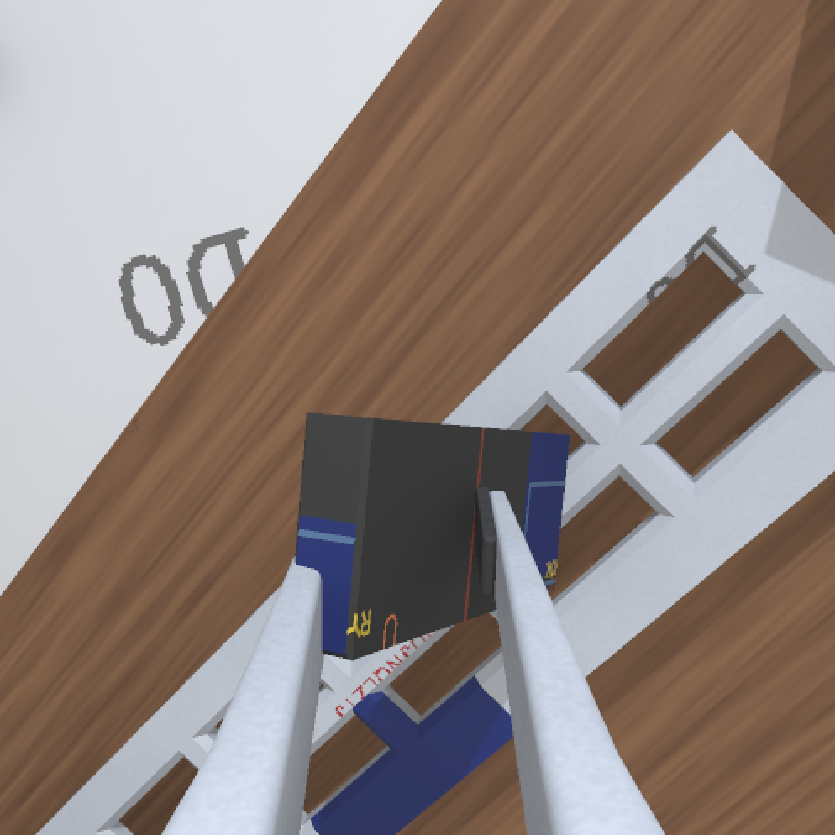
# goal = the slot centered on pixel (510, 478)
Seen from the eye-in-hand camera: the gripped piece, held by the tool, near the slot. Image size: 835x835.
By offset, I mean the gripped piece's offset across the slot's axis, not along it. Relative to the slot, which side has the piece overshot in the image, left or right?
Right
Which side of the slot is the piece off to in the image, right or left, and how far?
Right, 6 mm
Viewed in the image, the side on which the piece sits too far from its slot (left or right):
Right
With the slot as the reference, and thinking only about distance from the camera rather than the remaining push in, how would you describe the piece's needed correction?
Closer to the camera
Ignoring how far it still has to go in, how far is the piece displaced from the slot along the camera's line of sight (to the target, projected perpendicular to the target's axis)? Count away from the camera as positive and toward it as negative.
+2 mm
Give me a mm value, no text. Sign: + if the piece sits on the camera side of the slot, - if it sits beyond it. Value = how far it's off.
-2
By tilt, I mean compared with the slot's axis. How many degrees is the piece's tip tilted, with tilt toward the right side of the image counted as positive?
19.3°
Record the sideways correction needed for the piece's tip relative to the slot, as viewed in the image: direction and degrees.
Left, 19.3°
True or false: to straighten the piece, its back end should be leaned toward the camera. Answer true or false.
false
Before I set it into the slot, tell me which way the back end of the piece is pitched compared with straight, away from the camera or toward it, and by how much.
Toward the camera by 8.6°
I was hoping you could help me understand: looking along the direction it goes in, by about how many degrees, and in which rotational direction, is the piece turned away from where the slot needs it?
42.1° counterclockwise
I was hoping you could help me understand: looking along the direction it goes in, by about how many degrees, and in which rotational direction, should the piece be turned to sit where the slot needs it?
42.1° clockwise
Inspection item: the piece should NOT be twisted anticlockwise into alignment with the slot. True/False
True
